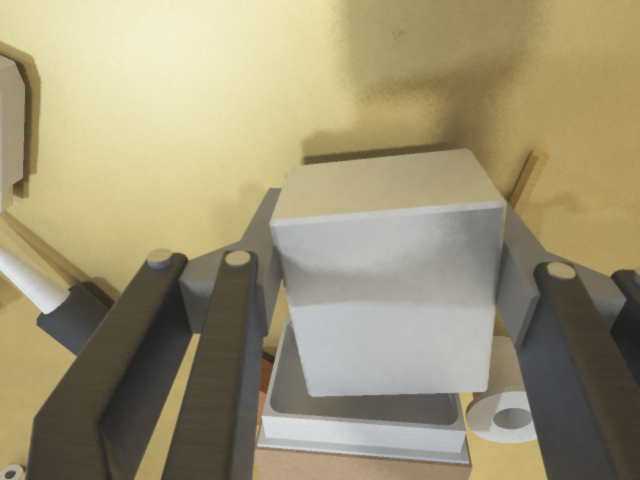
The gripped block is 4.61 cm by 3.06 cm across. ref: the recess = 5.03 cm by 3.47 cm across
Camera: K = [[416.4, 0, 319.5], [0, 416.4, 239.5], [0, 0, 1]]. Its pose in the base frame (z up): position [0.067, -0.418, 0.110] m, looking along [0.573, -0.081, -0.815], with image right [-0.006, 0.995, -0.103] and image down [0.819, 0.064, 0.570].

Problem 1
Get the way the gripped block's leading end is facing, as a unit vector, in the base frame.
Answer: [0.99, 0.15, 0.05]

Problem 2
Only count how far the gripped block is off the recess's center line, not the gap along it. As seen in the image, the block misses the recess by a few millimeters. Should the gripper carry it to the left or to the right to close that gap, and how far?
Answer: To the left, 8.0 mm

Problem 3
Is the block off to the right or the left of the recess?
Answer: It's off to the right.

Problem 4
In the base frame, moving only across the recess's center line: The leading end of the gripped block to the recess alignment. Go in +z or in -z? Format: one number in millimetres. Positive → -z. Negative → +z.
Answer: -1.4

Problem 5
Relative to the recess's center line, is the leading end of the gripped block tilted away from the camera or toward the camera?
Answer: Toward

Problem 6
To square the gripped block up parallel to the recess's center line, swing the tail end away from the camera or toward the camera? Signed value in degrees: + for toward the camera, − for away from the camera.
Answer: 3

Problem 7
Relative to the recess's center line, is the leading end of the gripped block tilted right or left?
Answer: Right

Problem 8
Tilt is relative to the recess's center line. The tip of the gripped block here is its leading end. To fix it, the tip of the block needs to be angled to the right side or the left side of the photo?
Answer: It needs to be angled to the left side.

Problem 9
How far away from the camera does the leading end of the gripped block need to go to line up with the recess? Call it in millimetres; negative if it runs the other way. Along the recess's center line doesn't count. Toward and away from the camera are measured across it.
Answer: -1.9

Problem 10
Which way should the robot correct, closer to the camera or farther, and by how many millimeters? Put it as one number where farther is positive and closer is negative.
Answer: -1.9 mm

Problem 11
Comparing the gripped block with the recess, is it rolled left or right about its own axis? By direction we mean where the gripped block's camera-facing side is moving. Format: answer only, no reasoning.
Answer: Right

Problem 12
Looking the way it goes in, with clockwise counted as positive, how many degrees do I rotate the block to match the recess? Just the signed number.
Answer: +2

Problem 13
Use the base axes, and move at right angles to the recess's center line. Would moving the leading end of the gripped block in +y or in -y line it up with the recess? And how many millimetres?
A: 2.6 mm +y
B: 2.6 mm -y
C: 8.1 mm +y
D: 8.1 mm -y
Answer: D

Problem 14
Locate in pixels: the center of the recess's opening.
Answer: [362, 364]

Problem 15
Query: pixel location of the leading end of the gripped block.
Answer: [391, 352]

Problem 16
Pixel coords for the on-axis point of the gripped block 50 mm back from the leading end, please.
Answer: [381, 196]

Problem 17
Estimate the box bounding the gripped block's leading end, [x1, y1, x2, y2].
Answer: [312, 314, 483, 395]

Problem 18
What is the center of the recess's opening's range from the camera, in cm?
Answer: 12.9 cm

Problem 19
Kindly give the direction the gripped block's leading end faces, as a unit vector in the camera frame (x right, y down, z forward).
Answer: [0.14, 0.85, 0.51]

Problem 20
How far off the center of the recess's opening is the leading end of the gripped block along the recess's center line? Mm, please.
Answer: 4.6 mm

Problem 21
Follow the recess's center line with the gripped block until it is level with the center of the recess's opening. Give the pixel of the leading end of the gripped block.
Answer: [390, 362]
